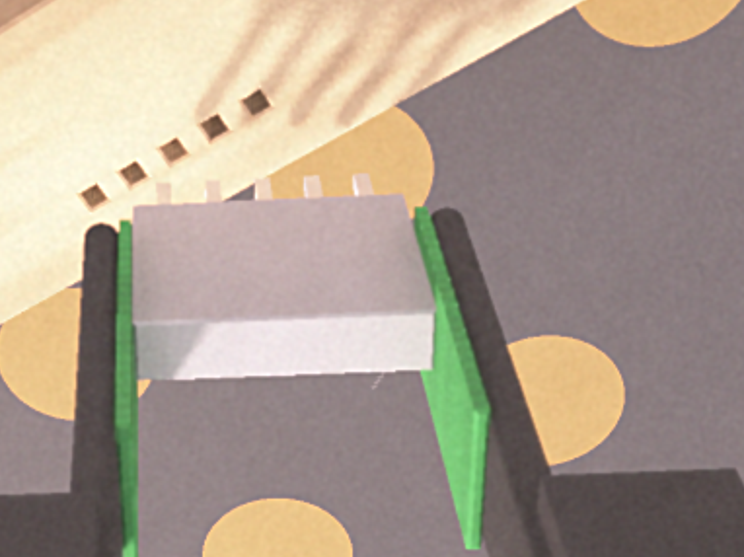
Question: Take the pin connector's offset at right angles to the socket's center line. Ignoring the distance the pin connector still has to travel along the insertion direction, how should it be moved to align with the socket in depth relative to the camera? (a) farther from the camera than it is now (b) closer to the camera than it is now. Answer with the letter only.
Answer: b

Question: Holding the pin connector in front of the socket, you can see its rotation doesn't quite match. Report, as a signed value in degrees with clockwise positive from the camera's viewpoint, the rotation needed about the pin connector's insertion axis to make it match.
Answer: -31 degrees

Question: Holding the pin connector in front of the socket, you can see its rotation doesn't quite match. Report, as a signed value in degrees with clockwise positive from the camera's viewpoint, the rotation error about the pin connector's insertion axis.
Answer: +31 degrees

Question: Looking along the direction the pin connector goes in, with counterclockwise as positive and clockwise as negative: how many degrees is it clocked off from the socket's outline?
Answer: -31°

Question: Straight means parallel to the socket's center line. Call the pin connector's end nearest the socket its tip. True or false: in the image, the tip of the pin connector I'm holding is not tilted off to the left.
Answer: False

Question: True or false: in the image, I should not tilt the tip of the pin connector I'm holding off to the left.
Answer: True

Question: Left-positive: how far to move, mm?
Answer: 9.2 mm

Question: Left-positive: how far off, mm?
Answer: -9.2 mm

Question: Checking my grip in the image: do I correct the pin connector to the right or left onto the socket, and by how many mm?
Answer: Left, 9.2 mm

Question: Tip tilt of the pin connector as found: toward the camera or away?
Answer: As found, the tip is tilted 3° away from the camera.
